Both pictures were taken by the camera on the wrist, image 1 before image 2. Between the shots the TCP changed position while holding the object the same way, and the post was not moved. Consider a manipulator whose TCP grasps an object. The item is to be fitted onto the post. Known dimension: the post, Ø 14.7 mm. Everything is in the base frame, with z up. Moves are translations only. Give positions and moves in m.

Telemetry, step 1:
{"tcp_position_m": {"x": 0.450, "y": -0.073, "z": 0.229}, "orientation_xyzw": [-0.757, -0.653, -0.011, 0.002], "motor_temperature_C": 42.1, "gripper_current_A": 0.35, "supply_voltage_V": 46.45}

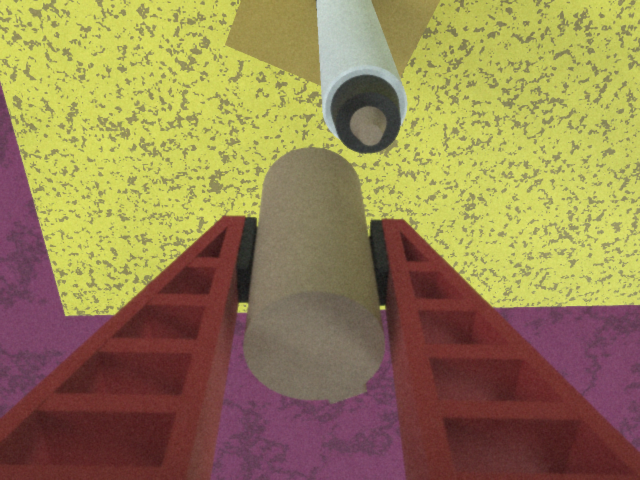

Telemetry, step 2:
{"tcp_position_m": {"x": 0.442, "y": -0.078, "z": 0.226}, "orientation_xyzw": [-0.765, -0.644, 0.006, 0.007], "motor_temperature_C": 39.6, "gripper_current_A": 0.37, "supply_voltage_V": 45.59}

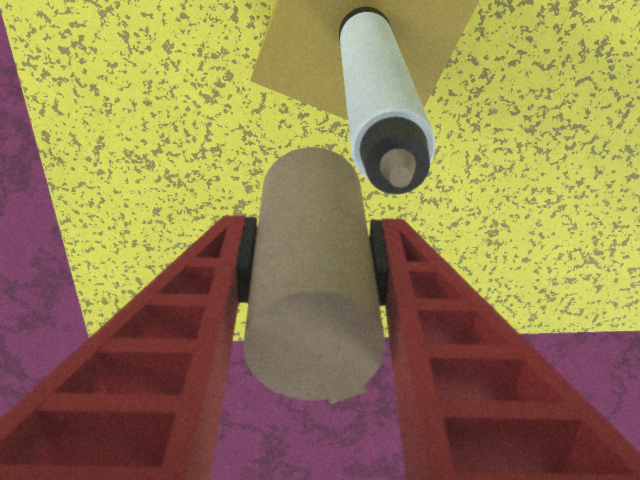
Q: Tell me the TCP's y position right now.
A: -0.078
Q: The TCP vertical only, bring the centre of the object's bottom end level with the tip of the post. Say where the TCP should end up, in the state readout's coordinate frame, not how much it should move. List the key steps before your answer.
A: Now at {"x": 0.442, "y": -0.078, "z": 0.226}
Move by {"x": 0.000, "y": 0.000, "z": -0.003}
x: 0.442 + 0.000 = 0.442
y: -0.078 + 0.000 = -0.078
z: 0.226 - 0.003 = 0.223
Final answer: {"x": 0.442, "y": -0.078, "z": 0.223}
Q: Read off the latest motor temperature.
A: 39.6 C
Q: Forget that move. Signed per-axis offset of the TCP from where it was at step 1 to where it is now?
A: {"x": -0.008, "y": -0.005, "z": -0.003}
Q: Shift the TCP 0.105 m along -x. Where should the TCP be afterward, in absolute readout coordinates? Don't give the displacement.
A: {"x": 0.337, "y": -0.078, "z": 0.226}
